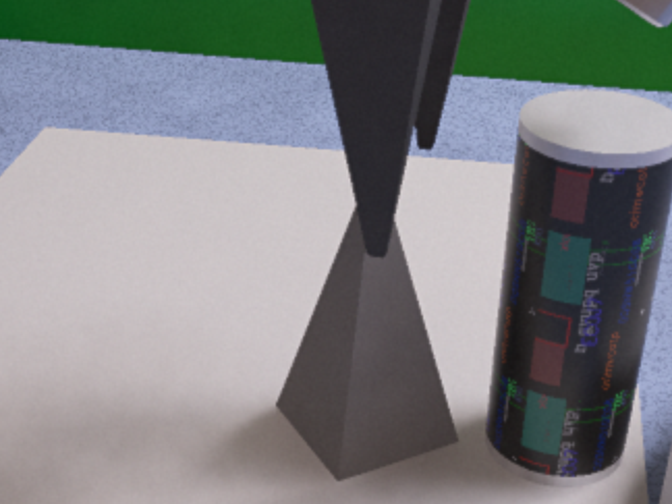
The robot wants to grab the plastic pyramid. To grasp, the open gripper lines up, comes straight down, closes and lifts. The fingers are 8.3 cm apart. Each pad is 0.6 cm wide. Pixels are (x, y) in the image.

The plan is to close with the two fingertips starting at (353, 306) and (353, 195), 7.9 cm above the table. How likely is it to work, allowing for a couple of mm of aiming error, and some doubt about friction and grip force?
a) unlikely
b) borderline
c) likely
a
